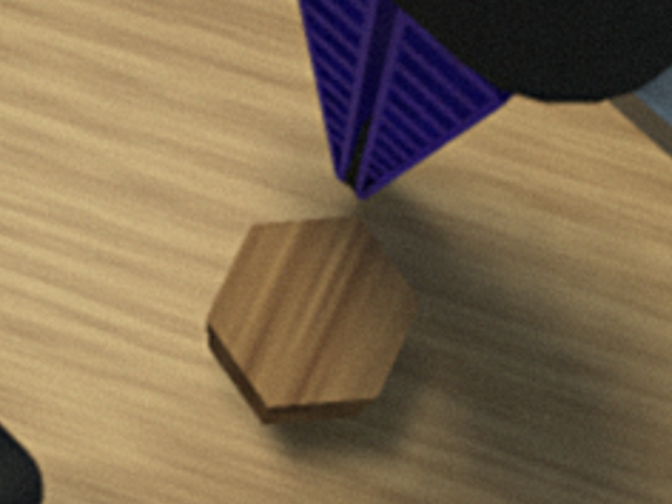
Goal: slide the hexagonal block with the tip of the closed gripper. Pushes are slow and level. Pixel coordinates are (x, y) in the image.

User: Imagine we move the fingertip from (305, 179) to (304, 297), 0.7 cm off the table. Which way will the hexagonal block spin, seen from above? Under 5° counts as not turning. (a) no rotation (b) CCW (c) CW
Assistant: a
